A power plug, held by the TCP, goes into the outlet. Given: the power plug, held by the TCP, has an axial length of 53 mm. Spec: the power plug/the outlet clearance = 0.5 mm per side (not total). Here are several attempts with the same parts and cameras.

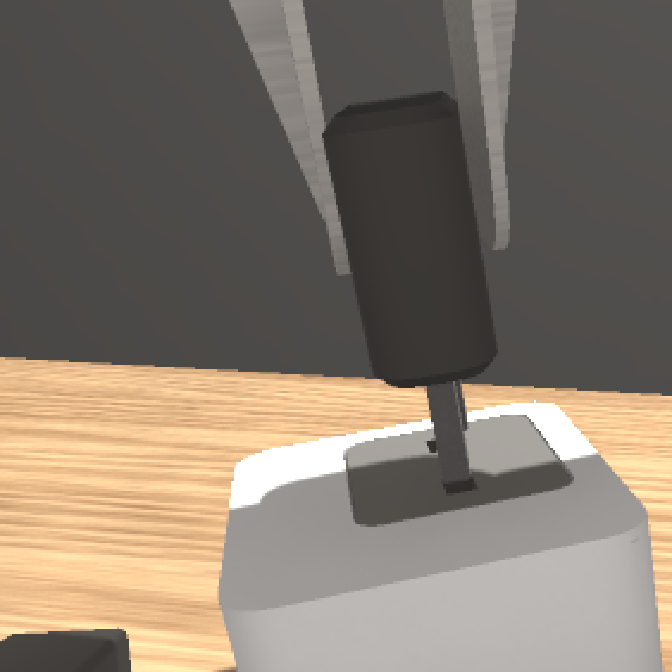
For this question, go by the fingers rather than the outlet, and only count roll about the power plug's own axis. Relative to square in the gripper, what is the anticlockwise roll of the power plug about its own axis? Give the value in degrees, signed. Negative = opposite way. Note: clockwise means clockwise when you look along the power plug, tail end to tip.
-8.1
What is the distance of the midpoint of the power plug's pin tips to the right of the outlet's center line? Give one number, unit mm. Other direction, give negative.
1.5
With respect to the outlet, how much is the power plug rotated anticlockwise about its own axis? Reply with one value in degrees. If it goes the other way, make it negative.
-8.1
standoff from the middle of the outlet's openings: 5.8 mm

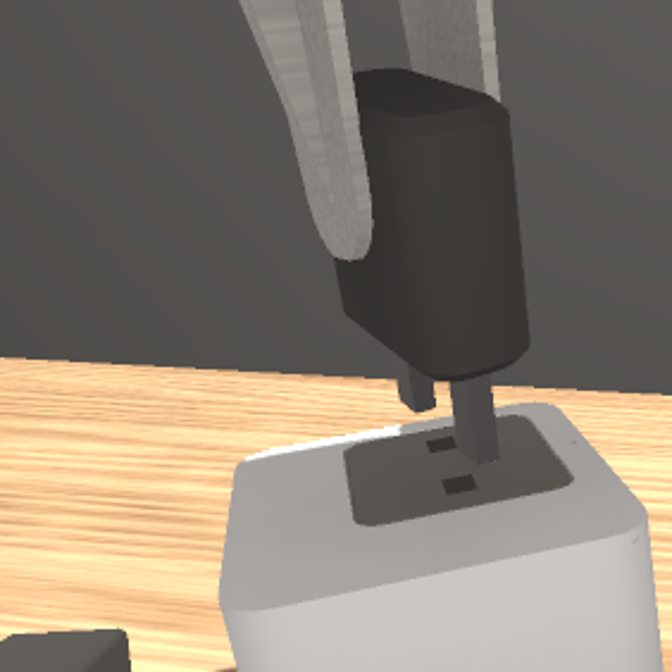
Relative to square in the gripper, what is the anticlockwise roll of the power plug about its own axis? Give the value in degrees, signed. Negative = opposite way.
0.2
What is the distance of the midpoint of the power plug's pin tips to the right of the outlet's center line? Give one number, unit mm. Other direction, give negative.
0.5
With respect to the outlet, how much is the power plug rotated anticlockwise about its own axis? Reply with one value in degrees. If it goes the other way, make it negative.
17.3
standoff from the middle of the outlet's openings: 8.2 mm
